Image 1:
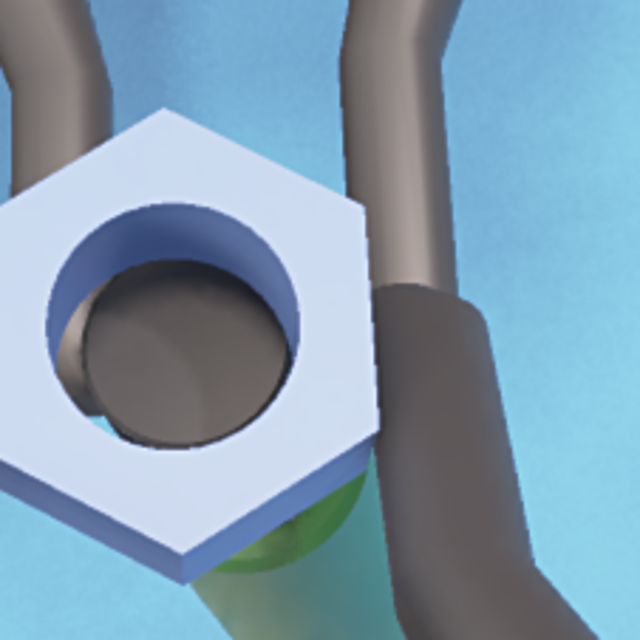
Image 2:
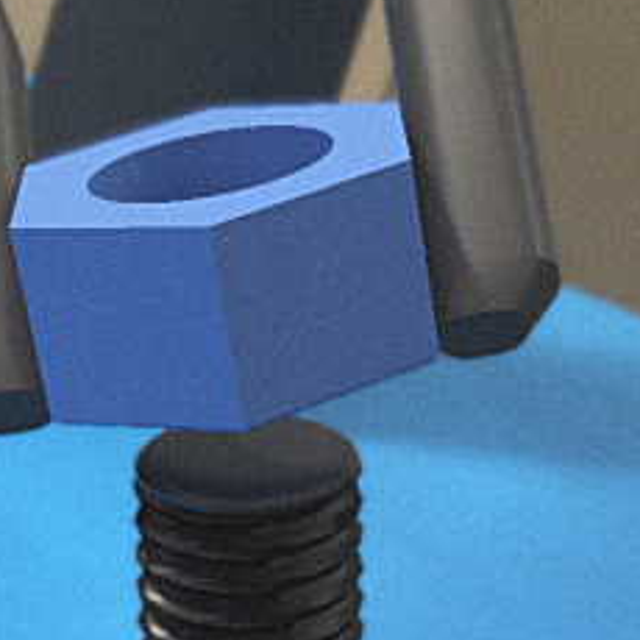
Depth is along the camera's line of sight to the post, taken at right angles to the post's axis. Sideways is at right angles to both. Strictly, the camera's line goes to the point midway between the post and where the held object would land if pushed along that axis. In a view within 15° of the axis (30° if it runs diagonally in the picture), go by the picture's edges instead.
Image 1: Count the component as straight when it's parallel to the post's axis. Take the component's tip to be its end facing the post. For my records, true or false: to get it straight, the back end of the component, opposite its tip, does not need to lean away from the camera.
False

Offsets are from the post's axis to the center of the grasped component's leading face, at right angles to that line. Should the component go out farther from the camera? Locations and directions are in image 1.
Yes

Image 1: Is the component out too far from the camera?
No

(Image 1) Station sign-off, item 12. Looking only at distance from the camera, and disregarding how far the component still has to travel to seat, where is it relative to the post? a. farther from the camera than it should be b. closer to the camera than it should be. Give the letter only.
b

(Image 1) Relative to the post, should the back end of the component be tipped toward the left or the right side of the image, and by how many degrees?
Toward the left side, 6 degrees

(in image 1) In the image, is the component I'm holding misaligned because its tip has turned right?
No
